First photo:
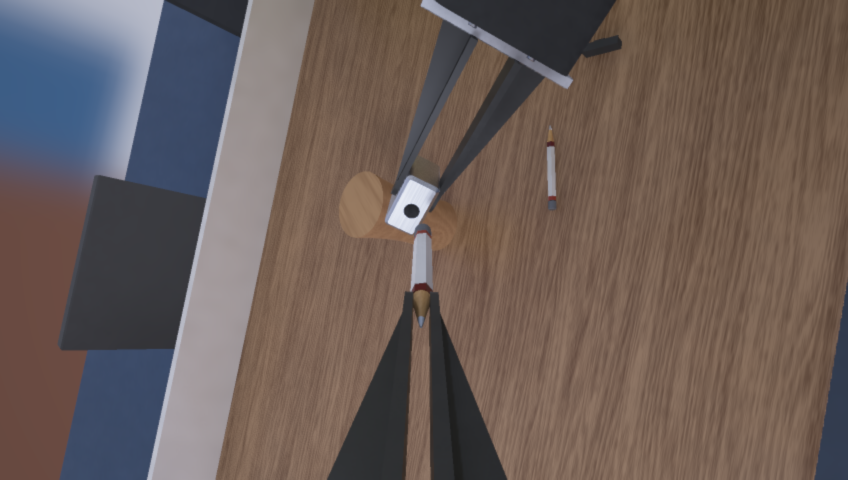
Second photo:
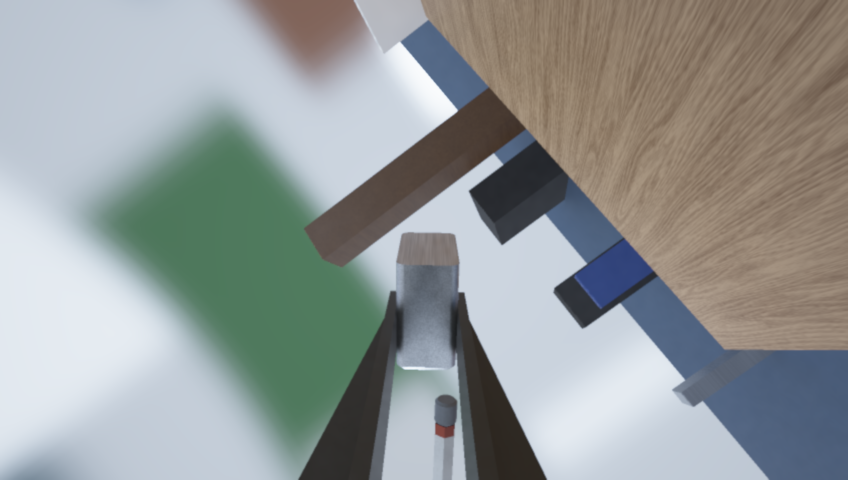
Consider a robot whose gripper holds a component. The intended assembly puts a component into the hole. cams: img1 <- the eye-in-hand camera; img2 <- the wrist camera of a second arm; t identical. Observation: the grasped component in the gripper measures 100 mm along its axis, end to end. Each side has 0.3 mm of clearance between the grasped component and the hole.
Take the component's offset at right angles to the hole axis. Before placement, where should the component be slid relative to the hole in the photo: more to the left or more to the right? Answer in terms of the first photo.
It should be slid more to the left.

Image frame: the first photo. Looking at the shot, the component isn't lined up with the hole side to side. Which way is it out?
Right

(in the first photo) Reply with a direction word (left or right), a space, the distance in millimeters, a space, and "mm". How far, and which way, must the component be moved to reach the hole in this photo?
left 8 mm

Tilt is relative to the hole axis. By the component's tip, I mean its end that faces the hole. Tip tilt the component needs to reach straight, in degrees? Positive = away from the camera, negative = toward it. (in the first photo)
-8°
